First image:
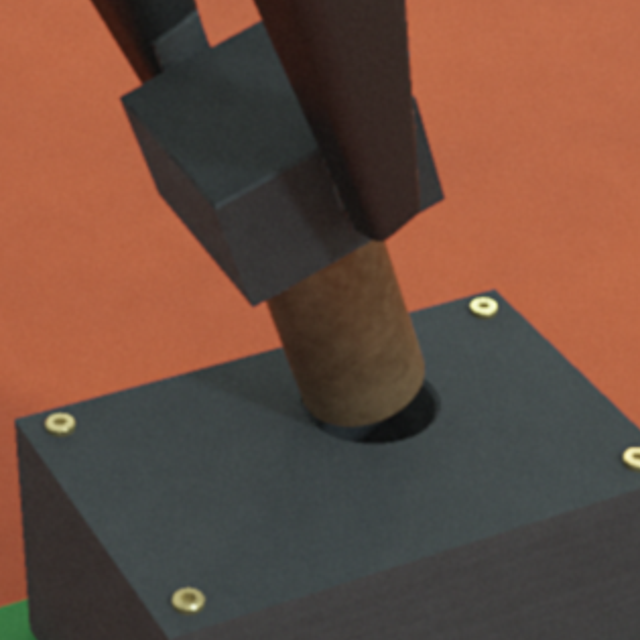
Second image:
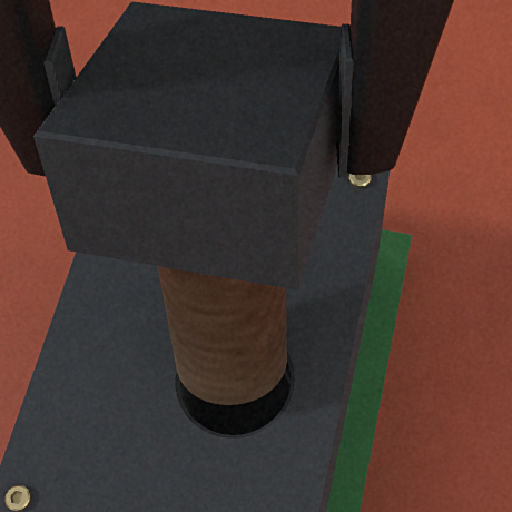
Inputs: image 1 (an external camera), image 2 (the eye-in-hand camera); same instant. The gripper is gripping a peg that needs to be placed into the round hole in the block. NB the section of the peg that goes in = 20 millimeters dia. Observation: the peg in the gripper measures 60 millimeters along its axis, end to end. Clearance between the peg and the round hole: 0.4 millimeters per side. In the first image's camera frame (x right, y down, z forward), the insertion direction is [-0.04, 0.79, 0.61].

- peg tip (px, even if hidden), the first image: [365, 385]
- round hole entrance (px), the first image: [371, 402]
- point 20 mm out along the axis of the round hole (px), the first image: [375, 296]
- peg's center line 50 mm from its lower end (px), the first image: [281, 148]
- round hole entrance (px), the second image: [234, 379]
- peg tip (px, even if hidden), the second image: [232, 364]
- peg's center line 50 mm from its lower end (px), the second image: [210, 139]
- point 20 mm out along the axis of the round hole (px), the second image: [222, 342]
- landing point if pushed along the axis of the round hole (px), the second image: [234, 371]
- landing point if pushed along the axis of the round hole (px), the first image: [364, 406]

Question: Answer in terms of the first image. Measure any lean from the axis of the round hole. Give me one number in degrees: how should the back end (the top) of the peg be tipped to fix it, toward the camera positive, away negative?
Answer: -12°

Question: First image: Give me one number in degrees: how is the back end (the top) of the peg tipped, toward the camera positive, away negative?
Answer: +12°

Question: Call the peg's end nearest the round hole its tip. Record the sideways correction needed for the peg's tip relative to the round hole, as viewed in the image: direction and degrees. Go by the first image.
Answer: Left, 15°

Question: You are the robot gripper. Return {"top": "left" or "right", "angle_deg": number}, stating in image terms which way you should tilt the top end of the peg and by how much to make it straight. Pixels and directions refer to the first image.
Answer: {"top": "right", "angle_deg": 15}

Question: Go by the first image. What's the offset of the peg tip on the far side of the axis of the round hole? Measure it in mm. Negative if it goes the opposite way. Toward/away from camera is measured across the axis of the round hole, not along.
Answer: -1.1

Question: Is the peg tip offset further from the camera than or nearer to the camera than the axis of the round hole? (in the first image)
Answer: nearer

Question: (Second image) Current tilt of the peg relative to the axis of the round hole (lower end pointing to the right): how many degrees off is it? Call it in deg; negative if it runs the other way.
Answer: -8
